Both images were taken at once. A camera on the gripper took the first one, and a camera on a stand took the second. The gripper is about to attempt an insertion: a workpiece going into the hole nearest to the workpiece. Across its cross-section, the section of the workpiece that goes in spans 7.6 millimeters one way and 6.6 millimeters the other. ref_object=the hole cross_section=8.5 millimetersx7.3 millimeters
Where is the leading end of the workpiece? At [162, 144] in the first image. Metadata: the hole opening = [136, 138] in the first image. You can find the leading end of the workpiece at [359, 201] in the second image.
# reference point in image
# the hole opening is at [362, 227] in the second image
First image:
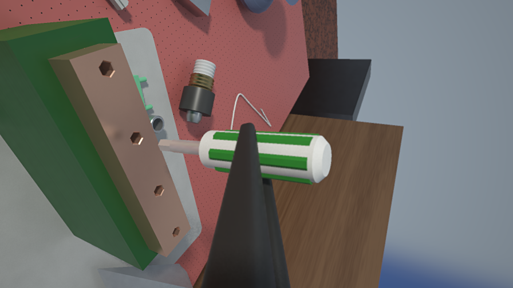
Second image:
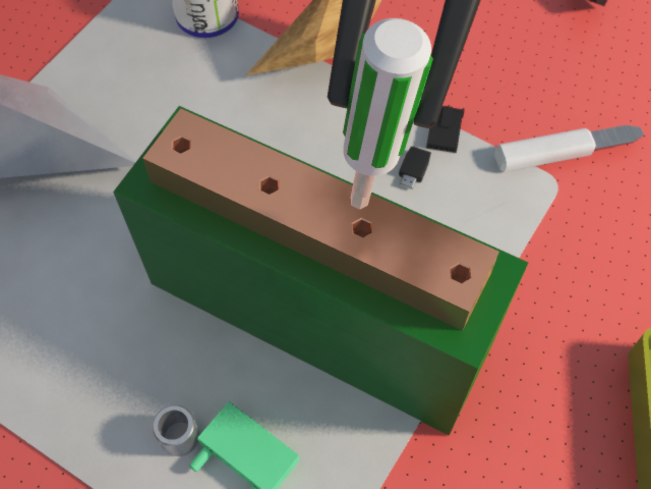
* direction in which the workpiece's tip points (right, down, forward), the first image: [-0.87, -0.06, 0.50]
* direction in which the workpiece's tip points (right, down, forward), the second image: [-0.08, 0.42, 0.90]
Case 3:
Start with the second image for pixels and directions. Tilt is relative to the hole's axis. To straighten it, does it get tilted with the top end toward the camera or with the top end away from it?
Top away
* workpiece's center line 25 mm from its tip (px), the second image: [367, 168]
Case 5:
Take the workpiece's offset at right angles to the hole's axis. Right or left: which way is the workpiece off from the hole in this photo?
It's off to the left.
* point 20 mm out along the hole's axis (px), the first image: [159, 143]
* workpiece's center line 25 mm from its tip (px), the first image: [194, 147]
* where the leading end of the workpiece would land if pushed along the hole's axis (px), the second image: [357, 227]
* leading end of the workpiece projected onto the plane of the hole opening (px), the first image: [138, 139]
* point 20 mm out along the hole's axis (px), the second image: [363, 202]
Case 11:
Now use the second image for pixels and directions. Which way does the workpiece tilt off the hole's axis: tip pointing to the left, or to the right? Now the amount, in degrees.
left, 5 degrees
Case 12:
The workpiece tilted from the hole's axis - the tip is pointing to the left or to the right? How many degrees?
left, 5 degrees
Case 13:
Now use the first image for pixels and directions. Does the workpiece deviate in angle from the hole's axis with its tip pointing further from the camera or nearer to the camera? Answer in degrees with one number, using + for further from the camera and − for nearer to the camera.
4
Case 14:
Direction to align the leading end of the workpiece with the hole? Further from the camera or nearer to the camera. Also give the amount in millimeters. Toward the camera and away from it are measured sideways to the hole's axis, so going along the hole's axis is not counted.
nearer, 1.7 mm
